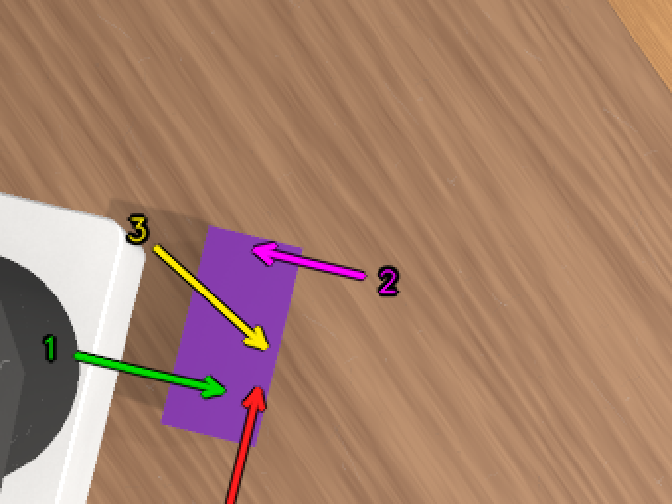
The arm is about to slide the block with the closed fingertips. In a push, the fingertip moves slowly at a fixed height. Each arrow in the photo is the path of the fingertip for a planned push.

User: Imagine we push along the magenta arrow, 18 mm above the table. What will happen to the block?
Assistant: It slides, and turns counterclockwise by about 30° (seen from above).
